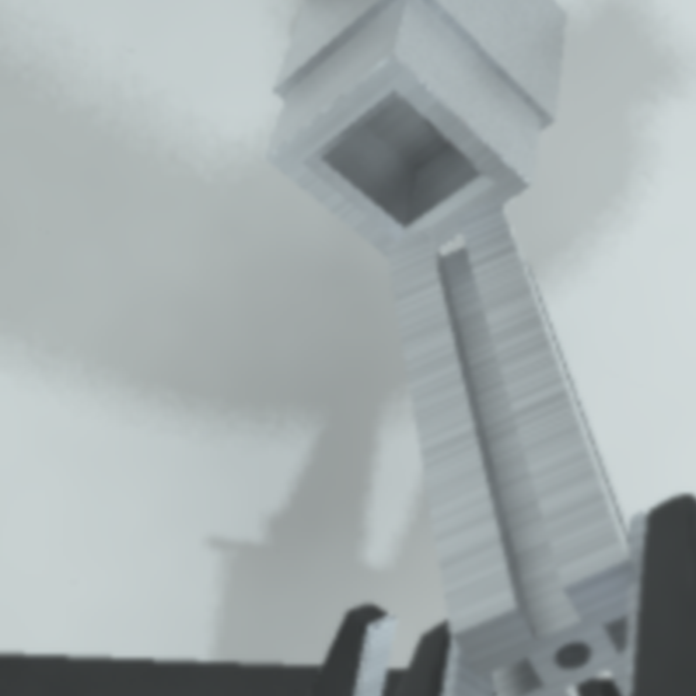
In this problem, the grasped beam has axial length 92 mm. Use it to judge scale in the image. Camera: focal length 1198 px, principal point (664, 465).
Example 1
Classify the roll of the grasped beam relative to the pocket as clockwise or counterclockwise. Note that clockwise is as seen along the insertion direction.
clockwise
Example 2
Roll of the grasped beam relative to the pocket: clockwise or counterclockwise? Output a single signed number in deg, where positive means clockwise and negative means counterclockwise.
21
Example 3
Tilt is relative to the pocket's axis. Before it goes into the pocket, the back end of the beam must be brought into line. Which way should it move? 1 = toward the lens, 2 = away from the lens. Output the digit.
2
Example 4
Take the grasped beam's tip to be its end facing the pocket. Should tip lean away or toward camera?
toward
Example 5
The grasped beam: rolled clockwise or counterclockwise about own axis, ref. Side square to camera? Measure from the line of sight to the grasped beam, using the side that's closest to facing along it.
counterclockwise
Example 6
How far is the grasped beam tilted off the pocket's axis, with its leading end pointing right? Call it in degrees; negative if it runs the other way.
-10
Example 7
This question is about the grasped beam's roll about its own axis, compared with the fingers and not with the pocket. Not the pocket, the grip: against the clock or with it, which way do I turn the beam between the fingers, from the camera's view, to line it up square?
against
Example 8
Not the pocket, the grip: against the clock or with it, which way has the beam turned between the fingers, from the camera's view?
with
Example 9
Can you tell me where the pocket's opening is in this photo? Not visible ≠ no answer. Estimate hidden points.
(399, 173)
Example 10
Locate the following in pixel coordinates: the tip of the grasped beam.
(467, 271)
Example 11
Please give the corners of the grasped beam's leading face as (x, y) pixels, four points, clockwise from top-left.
(385, 245), (498, 197), (543, 295), (438, 340)
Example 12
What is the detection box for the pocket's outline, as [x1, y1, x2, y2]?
[317, 103, 480, 235]
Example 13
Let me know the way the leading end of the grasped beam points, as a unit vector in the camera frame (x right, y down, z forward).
[-0.25, -0.58, 0.77]
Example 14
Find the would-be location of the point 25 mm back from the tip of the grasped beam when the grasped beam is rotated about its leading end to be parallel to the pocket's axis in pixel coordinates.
(449, 378)
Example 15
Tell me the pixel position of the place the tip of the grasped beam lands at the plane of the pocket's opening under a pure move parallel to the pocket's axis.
(482, 176)
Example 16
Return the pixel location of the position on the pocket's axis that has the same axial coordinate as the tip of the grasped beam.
(377, 268)
